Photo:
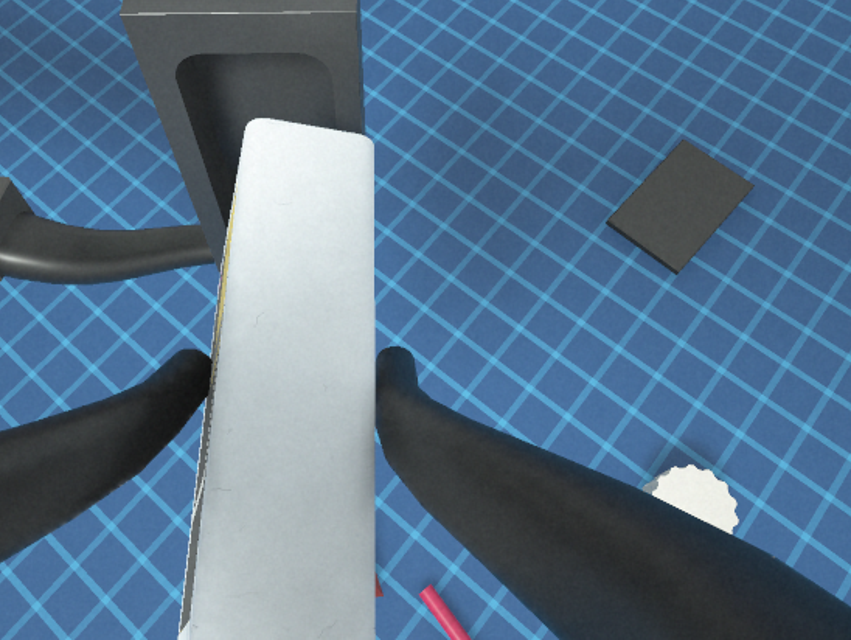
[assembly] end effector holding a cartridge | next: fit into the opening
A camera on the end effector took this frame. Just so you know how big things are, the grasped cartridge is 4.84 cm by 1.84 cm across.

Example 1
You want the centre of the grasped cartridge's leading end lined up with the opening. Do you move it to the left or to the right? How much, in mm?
2.9 mm left
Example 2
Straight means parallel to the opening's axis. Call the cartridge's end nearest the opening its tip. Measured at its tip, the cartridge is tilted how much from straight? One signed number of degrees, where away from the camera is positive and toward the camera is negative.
-2°
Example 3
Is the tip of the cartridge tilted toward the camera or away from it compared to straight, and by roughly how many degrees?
Toward the camera, 2°
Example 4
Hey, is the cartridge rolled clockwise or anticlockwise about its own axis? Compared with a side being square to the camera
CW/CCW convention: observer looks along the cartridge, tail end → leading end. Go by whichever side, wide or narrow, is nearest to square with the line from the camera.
Clockwise
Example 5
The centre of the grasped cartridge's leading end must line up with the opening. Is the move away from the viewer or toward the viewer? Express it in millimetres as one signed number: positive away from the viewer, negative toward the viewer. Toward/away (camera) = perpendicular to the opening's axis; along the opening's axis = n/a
0.6
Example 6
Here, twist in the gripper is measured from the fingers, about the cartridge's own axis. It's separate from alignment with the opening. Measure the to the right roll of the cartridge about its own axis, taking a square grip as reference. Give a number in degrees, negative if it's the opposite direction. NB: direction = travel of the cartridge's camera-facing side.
16
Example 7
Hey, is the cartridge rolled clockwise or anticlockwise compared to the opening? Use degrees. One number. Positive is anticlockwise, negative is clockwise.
-16
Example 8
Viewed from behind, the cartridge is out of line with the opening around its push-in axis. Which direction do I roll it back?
Counterclockwise
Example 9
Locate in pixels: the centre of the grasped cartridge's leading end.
(287, 214)
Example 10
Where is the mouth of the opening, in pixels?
(273, 171)
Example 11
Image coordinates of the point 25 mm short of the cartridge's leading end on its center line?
(277, 354)
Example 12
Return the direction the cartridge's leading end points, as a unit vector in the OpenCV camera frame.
[-0.01, -0.87, 0.49]
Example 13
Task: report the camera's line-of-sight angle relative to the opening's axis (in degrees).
52
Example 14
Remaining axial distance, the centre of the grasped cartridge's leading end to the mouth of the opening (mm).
9.4 mm
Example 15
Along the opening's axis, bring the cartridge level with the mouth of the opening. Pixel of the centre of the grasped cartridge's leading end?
(290, 170)
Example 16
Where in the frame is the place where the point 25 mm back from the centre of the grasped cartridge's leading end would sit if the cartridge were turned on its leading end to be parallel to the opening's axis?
(277, 351)
